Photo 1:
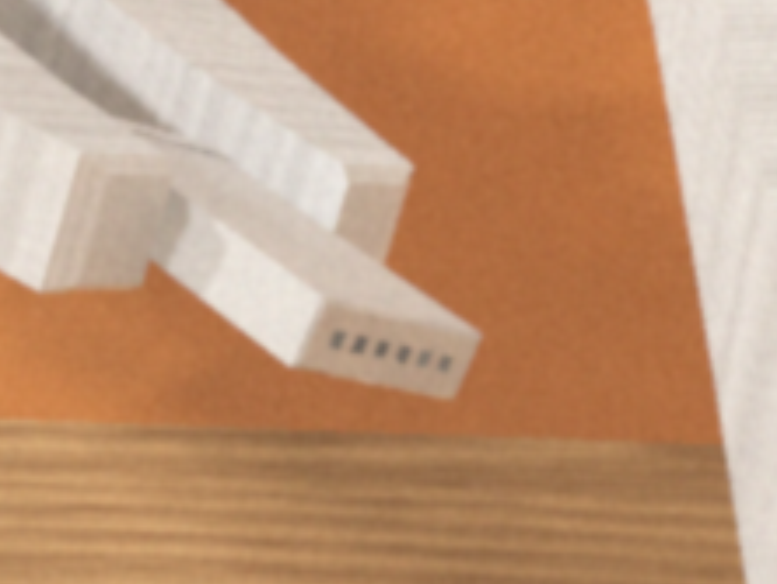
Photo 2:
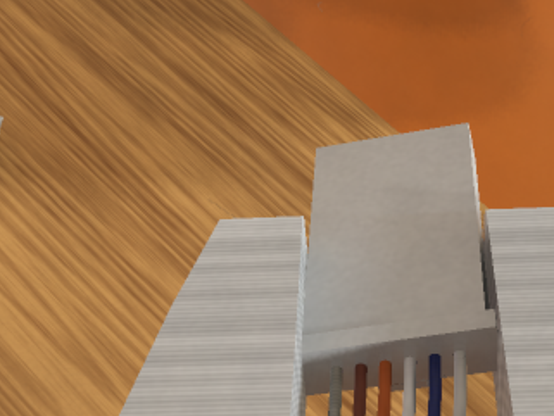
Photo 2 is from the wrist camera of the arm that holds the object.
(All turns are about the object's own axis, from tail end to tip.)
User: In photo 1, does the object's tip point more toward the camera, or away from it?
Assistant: Toward
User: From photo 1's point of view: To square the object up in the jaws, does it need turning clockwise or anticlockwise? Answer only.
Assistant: Anticlockwise
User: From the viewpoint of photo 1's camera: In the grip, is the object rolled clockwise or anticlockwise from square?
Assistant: Clockwise
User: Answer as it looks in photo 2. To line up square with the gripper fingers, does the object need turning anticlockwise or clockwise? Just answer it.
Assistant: Clockwise
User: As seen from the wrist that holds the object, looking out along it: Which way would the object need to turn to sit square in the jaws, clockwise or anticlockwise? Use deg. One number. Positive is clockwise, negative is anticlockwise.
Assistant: 10
